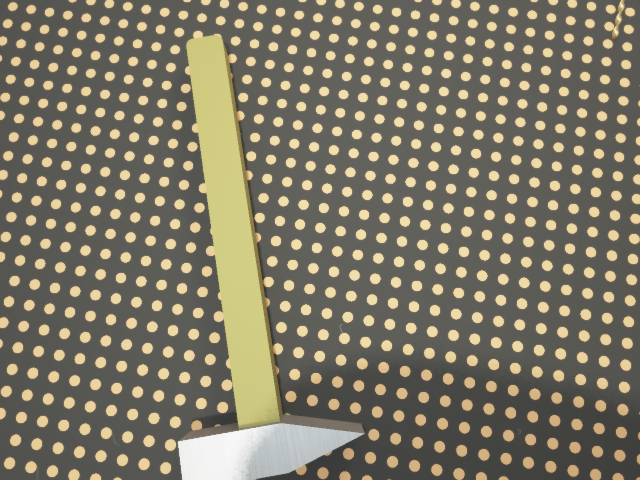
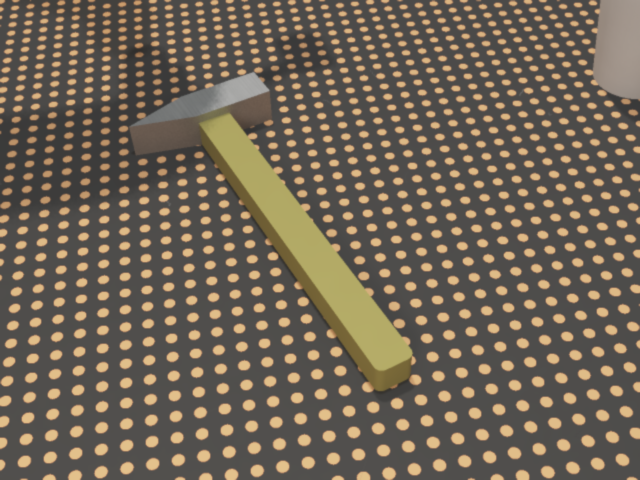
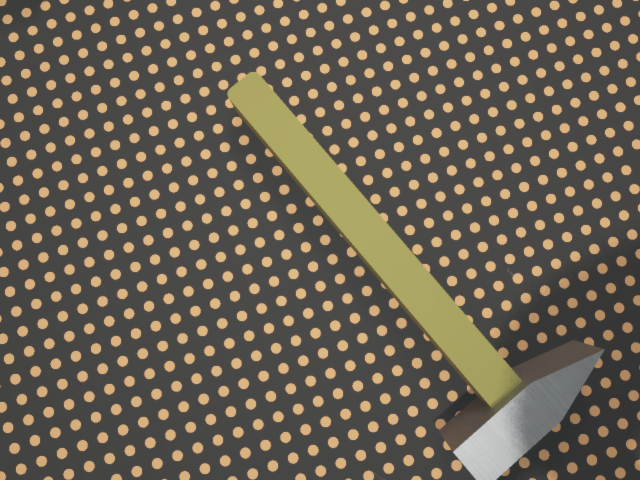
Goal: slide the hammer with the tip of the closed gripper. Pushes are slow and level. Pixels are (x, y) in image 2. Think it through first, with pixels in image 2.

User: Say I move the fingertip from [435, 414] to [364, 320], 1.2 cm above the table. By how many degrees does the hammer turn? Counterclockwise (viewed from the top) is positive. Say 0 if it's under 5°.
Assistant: Center of mass: [222, 128]
Looking along the push, its line passes 0.1 cm left of the center of mass.
That leaves almost no lever to turn it.
Answer: 0
